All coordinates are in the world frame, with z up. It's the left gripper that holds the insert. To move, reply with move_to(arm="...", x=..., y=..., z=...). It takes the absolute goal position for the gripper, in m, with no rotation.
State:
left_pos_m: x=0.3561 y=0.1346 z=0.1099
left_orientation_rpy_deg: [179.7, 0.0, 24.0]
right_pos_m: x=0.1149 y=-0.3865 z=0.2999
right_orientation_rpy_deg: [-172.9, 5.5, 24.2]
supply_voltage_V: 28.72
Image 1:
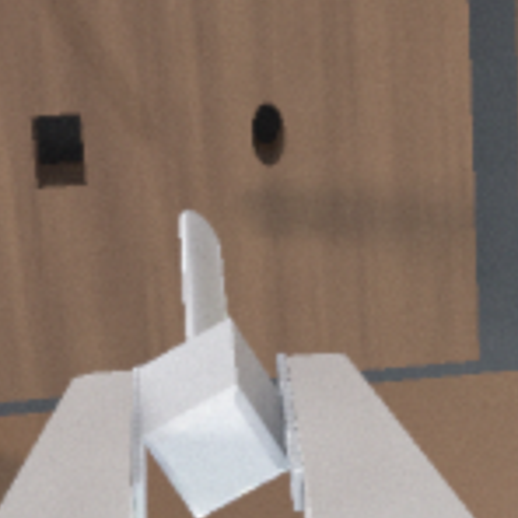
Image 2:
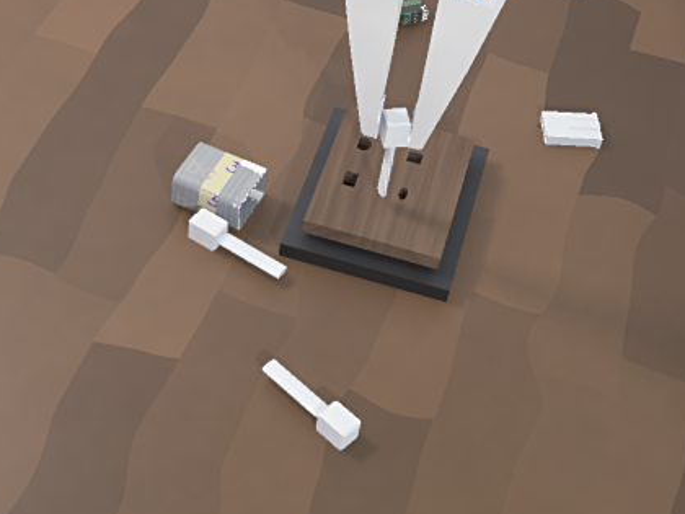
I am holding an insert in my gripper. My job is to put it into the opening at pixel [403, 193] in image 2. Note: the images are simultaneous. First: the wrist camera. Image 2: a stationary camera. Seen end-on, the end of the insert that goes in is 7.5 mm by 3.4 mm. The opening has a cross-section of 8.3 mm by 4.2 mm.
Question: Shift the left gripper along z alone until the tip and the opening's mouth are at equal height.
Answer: move_to(arm="left", x=0.3561, y=0.1346, z=0.1023)
